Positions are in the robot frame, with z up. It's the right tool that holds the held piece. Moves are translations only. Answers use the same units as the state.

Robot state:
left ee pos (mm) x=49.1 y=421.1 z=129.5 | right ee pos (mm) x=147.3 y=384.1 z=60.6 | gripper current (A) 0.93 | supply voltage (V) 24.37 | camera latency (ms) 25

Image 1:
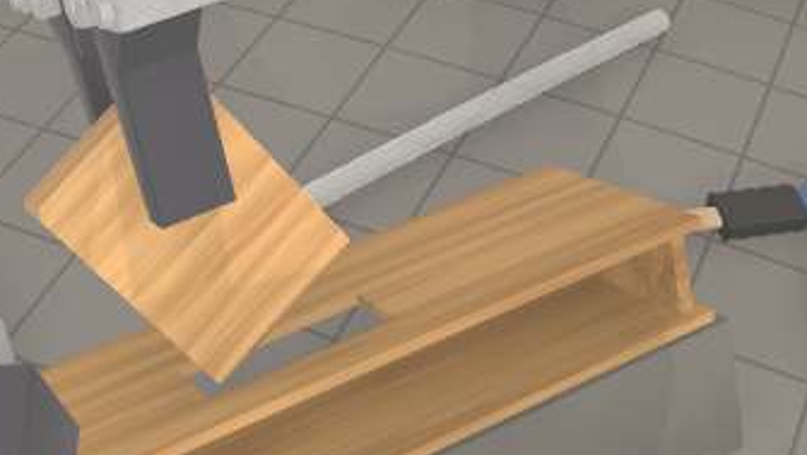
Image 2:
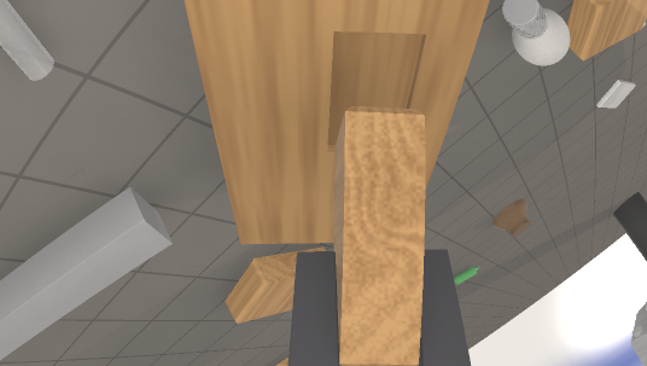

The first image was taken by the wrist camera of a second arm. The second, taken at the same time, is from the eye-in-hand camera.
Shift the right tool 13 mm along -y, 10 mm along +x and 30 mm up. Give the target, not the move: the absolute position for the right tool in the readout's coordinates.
x=157.3 y=371.1 z=90.6
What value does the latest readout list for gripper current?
0.93 A
